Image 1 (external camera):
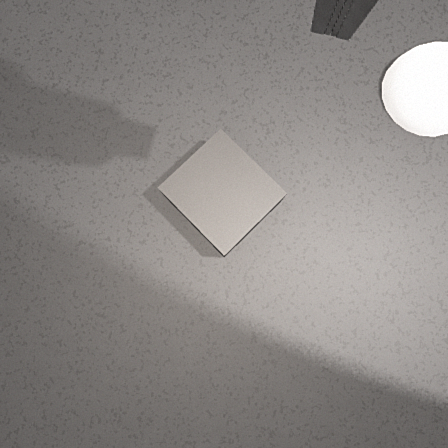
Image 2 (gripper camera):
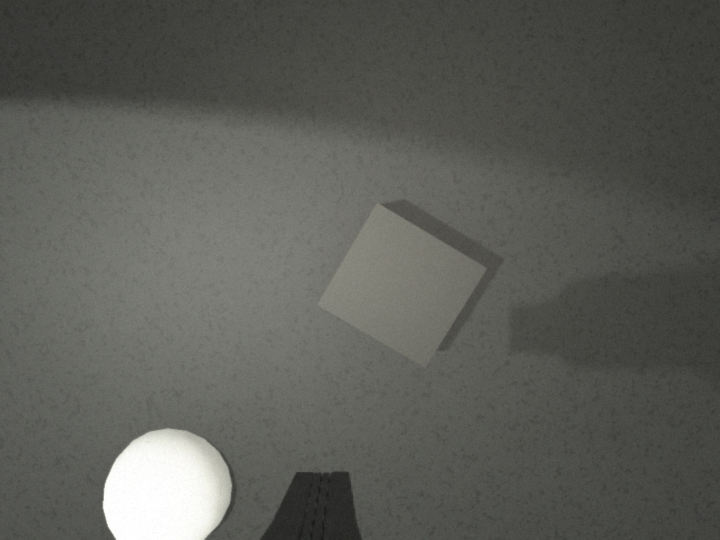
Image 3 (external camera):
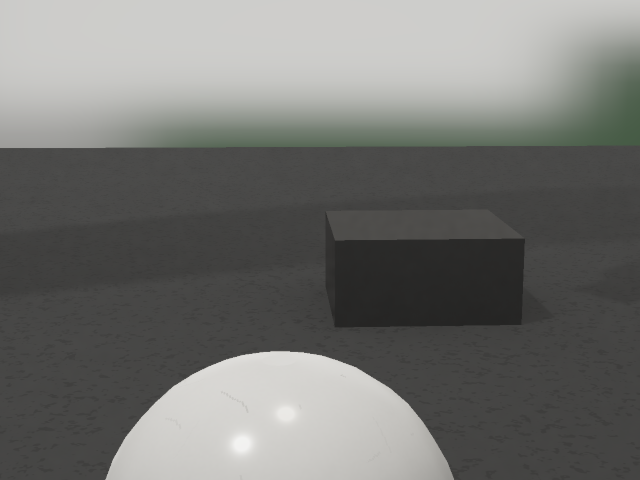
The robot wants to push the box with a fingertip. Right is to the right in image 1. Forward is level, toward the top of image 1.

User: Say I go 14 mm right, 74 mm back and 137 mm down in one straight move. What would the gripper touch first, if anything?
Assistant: Nothing
